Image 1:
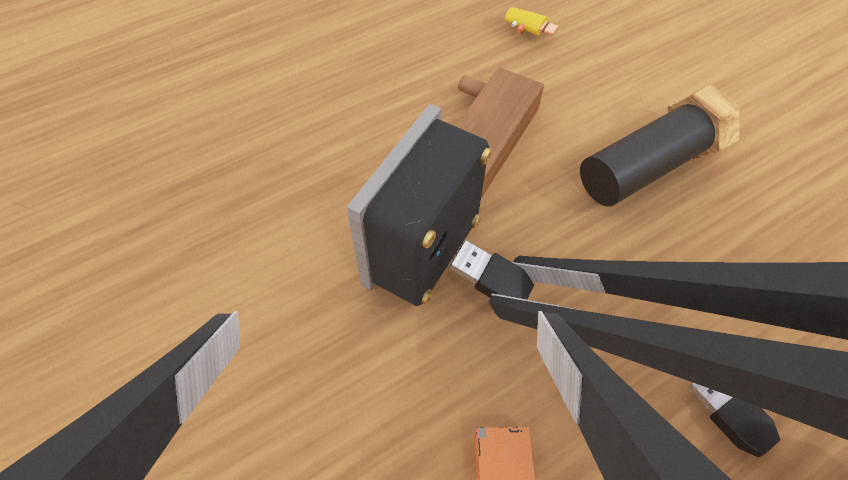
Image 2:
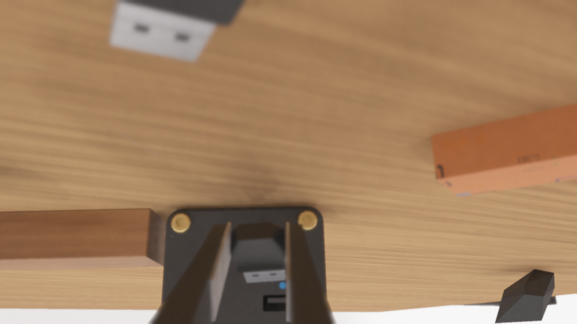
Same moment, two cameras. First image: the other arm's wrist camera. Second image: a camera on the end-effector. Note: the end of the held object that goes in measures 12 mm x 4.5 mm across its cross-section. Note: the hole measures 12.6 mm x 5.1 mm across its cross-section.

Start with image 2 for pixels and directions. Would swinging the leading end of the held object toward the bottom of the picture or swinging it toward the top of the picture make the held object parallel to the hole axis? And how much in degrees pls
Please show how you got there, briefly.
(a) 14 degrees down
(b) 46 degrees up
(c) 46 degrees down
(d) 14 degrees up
Leading end at (265, 274)
30 mm back along its center line: (255, 233)
If it were straight, that would be at (260, 260)
The difference has a component of 27.6 px toward the top of the picture
At about 3.87 px/mm, that's 27.6 / 3.87 = 7.1 mm
Its tail end leans asin(7.1 / 30) = 14° that way, so its leading end points toward the bottom of the picture
Final answer: d
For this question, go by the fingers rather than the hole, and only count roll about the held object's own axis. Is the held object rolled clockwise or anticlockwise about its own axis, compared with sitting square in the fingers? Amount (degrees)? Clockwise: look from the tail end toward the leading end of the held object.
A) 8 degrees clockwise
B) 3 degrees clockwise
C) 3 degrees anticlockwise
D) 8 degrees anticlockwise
C
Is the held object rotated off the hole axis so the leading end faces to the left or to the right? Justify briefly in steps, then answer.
Leading end at (265, 274)
30 mm back along its center line: (255, 233)
If it were straight, that would be at (260, 260)
The difference has a component of 5.6 px to the left
At about 3.88 px/mm, that's 5.6 / 3.88 = 1.4 mm
Its tail end leans asin(1.4 / 30) = 3° that way, so its leading end points to the right
Final answer: right
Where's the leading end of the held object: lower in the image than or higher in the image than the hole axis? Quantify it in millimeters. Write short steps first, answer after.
Leading end at (265, 274), hole at (282, 302)
Gap along the axis ≈ 5.7 mm
Pushed straight in, it lands at (266, 276)
Its miss has a component of 26.1 px toward the top of the picture
Scale that way ≈ 3.23 px/mm
Offset = 26.1 / 3.23 = 8.1 mm
Final answer: higher, 8.1 mm
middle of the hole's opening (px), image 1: (438, 245)
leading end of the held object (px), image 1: (456, 253)
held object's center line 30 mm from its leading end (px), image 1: (525, 294)
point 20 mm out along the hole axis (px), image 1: (486, 270)
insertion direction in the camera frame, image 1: [-0.86, -0.43, 0.27]
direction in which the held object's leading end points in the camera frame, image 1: [-0.86, -0.51, 0.04]
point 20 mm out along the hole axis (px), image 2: (281, 297)
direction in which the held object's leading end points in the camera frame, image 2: [0.06, 0.55, 0.83]
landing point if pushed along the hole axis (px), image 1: (443, 247)
